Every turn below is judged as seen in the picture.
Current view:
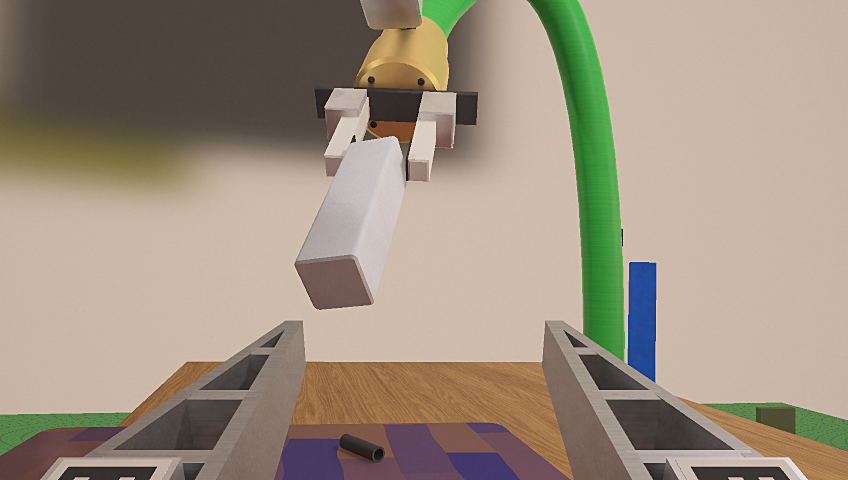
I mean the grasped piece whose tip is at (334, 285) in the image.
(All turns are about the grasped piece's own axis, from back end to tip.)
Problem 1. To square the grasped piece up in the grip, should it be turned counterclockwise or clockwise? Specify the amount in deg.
13.9° clockwise
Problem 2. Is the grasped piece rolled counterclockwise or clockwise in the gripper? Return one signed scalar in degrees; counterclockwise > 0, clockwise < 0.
13.9
